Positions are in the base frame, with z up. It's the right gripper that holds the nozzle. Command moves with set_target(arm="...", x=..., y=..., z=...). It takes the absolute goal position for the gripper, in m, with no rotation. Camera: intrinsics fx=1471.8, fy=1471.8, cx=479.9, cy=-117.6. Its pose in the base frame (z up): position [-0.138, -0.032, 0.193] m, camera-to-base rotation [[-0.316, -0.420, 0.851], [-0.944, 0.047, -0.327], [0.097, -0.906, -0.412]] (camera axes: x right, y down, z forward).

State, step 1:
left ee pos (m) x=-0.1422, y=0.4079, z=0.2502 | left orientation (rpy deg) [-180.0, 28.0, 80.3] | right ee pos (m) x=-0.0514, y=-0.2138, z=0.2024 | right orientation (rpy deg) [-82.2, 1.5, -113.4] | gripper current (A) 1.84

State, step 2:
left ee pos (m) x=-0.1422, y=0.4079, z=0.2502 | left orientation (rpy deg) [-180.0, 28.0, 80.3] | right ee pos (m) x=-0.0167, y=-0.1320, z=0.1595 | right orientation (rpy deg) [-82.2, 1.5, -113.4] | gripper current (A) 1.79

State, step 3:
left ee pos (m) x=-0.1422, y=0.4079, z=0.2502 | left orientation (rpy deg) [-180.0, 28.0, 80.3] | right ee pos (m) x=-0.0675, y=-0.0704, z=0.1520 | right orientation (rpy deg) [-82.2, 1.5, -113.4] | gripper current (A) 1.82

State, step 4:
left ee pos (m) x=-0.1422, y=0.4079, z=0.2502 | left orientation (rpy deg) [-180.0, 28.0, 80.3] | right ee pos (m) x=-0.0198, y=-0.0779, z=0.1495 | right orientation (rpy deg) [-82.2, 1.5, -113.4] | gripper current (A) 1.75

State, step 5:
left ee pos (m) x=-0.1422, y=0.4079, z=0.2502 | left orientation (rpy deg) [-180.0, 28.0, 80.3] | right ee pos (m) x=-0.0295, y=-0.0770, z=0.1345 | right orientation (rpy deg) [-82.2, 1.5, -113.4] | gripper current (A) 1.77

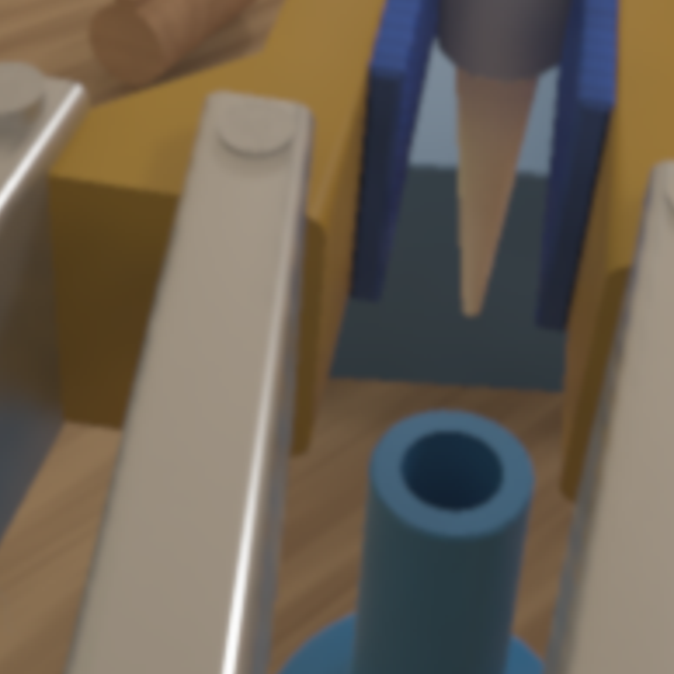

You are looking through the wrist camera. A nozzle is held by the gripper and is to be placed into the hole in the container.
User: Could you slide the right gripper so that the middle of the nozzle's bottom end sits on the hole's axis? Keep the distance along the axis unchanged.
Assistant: set_target(arm="right", x=-0.0327, y=-0.0757, z=0.1345)
